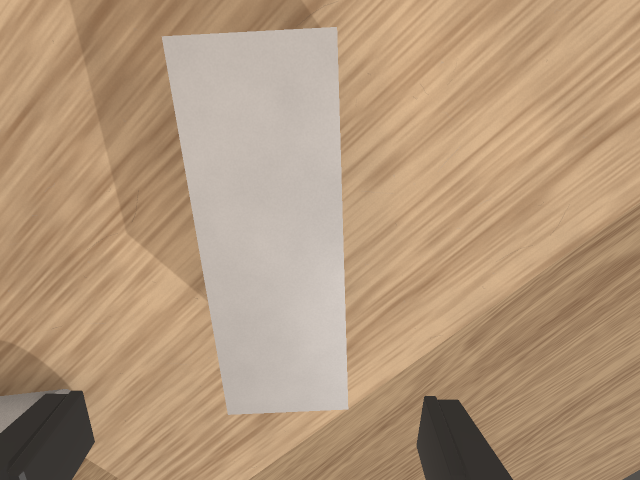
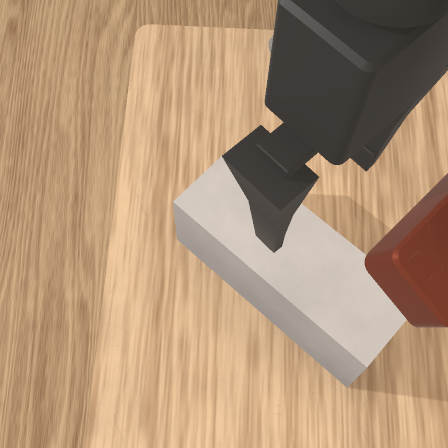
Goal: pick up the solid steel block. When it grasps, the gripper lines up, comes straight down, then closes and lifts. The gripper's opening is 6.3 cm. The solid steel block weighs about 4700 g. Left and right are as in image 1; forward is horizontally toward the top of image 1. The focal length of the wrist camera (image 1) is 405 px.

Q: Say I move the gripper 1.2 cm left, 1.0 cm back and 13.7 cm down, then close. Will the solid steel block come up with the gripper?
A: No.
